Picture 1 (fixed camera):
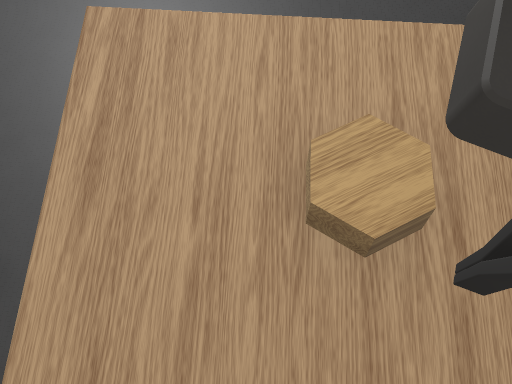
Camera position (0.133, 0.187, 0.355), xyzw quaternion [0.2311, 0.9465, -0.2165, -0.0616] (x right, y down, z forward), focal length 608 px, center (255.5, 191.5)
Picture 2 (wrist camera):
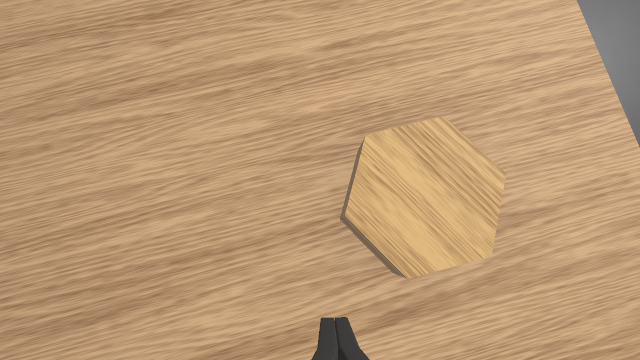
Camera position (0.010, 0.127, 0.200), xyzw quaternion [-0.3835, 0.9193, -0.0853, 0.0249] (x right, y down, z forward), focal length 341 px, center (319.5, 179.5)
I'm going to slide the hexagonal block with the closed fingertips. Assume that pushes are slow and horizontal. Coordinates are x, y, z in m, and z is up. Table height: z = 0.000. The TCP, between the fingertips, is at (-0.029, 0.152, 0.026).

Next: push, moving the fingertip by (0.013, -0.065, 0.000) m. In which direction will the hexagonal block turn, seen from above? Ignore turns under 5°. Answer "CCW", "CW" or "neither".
neither
